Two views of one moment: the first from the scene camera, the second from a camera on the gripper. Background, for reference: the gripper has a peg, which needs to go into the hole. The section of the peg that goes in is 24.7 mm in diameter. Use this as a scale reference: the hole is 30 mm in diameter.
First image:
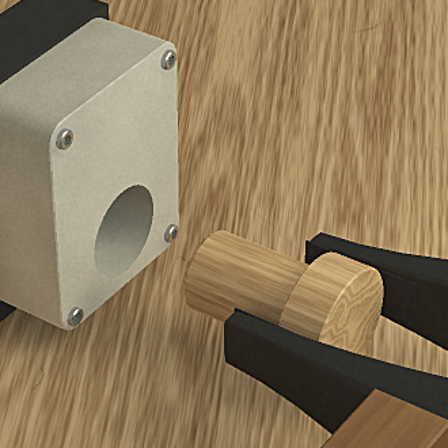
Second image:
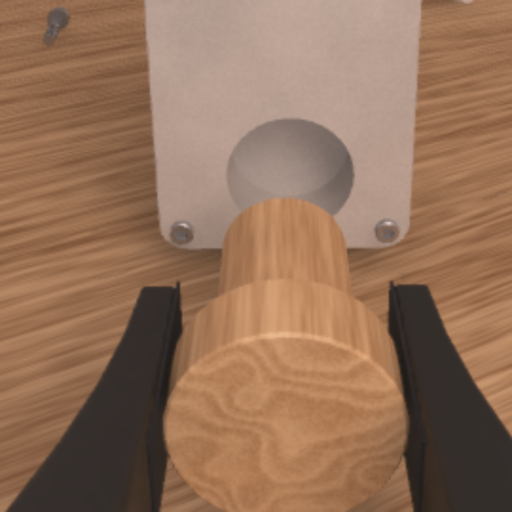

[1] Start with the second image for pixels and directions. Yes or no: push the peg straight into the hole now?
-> Yes. It's lined up and straight, so slide it straight in.
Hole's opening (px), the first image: (124, 232)
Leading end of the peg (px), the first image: (203, 267)
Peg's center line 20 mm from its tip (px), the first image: (261, 292)
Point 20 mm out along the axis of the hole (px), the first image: (178, 255)
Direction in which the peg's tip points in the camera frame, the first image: [-0.79, -0.36, 0.50]
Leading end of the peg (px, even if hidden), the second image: (284, 246)
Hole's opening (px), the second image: (290, 176)
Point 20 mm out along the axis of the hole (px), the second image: (291, 222)
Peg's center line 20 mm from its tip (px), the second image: (284, 309)
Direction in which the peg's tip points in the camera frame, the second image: [0.00, -0.36, 0.93]
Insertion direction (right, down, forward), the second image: [0.00, -0.36, 0.93]
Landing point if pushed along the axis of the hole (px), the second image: (283, 174)
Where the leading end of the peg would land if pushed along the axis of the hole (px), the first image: (121, 233)
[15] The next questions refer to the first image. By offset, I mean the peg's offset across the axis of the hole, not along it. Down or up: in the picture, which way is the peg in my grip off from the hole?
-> down
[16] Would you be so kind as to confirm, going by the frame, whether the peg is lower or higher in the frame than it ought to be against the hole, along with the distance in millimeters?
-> Lower, 0.7 mm
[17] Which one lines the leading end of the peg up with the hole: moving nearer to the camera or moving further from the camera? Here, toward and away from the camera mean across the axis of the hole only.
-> Further
